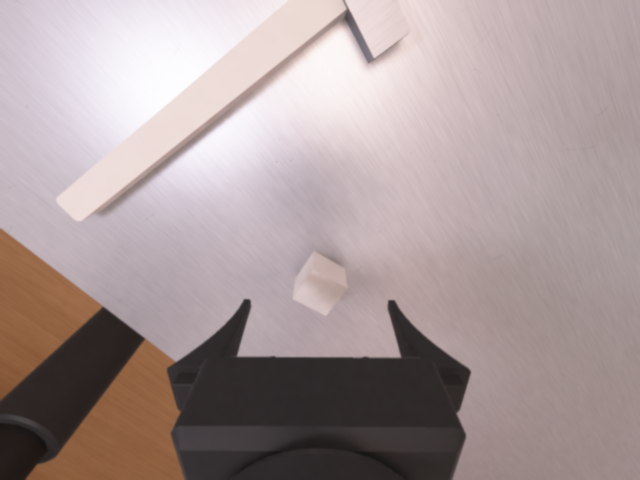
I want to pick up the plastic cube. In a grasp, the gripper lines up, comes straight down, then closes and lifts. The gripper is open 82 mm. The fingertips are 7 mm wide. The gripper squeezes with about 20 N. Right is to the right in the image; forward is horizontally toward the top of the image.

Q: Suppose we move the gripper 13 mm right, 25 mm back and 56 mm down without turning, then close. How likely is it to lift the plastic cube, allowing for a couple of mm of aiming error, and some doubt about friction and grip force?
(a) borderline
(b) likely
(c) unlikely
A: a

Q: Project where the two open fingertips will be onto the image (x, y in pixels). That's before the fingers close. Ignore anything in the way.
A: (284, 287) and (386, 287)

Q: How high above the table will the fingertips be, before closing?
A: 29 mm

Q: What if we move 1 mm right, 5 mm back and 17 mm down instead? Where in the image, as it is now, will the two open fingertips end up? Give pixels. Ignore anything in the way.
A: (259, 293) and (383, 294)

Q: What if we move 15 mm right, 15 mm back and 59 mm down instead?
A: (287, 273) and (389, 273)

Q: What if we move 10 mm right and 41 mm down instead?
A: (277, 268) and (389, 269)
